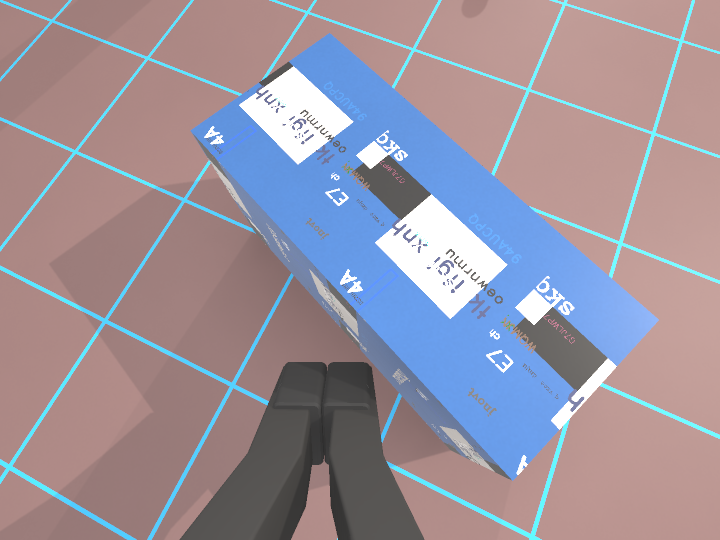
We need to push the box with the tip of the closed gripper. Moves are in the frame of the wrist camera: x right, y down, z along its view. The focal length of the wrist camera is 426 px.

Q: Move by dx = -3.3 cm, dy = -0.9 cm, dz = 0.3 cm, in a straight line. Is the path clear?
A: Yes.
